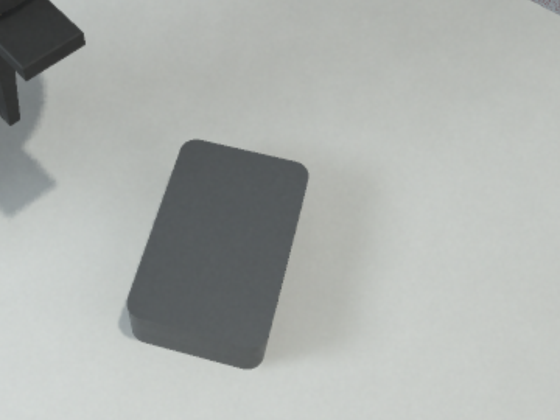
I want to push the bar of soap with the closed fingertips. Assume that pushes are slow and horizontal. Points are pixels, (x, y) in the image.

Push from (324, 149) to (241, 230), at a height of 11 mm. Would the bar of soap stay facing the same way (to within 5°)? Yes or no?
Yes
